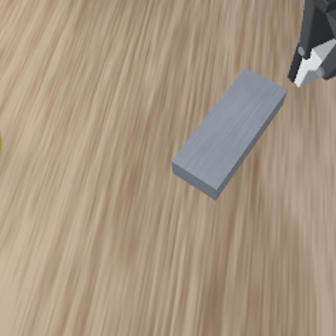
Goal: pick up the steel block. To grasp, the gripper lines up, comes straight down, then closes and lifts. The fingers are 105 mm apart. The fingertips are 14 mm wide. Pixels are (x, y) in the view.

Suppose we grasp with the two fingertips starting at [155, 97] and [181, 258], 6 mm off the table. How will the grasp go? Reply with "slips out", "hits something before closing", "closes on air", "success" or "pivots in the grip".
slips out
